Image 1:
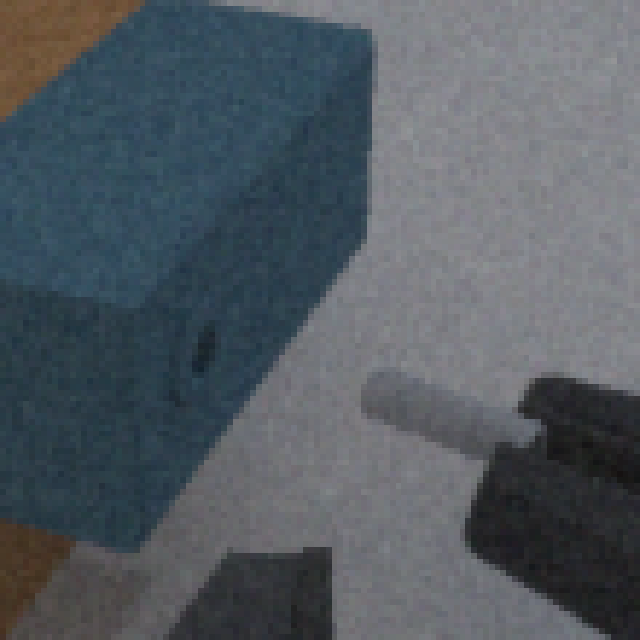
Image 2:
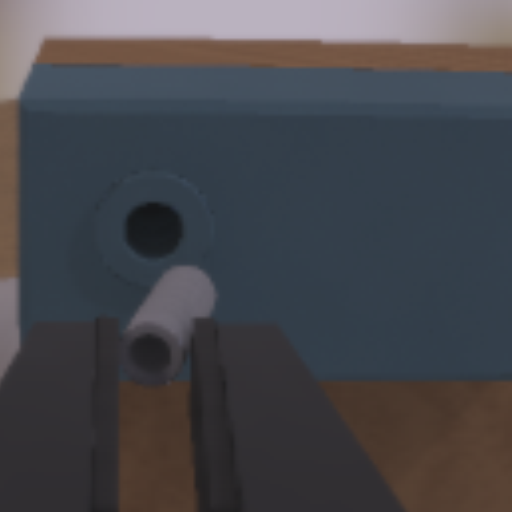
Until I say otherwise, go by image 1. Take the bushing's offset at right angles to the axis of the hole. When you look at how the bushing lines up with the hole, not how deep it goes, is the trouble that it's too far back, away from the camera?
Yes
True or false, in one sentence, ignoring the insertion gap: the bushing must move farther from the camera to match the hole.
False, it must not move farther from the camera.
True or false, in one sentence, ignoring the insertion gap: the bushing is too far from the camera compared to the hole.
True, it is too far from the camera.
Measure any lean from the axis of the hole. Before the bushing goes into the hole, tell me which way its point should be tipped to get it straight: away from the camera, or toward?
Toward
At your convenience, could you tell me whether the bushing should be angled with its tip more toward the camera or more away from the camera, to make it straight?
Toward
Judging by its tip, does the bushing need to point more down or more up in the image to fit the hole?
down
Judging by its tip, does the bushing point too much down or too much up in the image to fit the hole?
up
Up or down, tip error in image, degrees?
Up 7°
